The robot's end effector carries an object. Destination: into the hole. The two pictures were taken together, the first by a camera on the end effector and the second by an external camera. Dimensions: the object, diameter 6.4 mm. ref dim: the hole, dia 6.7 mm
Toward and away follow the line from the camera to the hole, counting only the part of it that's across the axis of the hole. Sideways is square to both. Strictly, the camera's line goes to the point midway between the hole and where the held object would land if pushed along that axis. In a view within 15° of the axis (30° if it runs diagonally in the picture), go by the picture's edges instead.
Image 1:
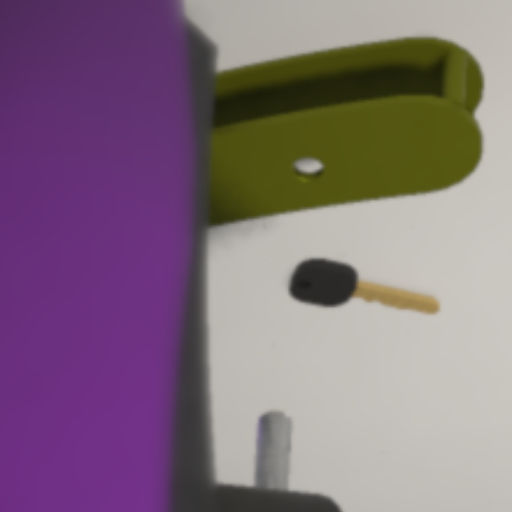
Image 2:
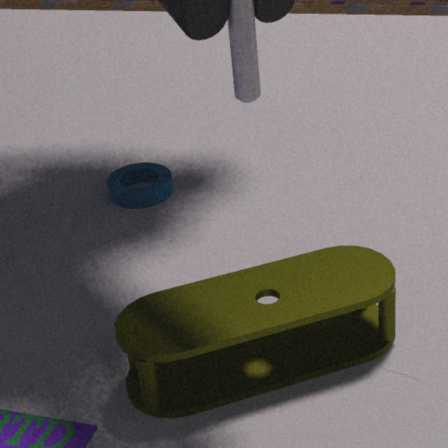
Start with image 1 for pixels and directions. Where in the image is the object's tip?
(275, 416)

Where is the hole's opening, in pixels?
(307, 169)

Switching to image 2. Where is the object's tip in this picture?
(248, 98)

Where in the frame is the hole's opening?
(267, 296)

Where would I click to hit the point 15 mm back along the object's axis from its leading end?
(243, 41)

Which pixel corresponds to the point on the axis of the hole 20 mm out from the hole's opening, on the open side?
(262, 236)

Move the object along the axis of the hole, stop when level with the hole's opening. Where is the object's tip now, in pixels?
(265, 296)

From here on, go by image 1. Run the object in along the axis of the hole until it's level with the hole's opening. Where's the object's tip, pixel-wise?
(304, 169)

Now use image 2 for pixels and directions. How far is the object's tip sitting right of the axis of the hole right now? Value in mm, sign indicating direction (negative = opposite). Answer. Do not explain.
-0.6
